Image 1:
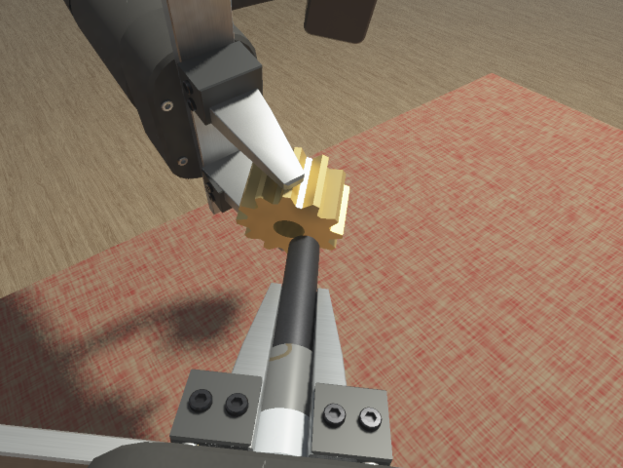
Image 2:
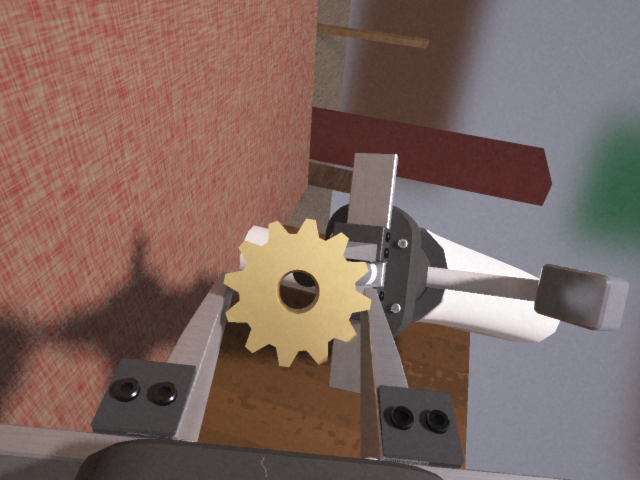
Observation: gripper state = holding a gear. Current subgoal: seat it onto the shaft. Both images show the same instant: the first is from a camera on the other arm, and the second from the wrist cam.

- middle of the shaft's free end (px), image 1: (304, 247)
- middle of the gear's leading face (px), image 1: (288, 229)
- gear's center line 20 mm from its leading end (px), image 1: (297, 188)
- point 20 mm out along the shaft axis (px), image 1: (307, 217)
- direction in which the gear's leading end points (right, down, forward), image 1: [-0.16, 0.84, -0.51]
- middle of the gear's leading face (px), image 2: (297, 290)
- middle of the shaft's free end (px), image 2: (307, 270)
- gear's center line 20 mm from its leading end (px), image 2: (297, 291)
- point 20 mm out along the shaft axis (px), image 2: (284, 269)
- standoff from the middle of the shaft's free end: 9.1 mm
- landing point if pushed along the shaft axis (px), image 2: (307, 289)
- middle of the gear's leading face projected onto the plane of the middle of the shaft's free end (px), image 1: (286, 243)
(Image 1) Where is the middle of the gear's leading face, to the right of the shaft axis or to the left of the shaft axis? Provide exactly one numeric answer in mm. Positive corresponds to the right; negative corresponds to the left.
-6.8
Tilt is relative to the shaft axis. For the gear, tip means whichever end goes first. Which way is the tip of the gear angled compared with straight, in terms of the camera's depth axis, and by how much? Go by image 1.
Away from the camera, 22°
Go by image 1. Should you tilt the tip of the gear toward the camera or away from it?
toward
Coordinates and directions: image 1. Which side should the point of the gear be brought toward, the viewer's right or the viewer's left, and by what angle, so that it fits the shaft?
The viewer's right, 3°
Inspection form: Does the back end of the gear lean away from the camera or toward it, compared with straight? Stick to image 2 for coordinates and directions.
The back end leans 22° toward the camera.
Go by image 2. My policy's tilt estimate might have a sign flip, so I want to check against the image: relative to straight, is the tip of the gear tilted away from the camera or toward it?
The tip is tilted away from the camera.
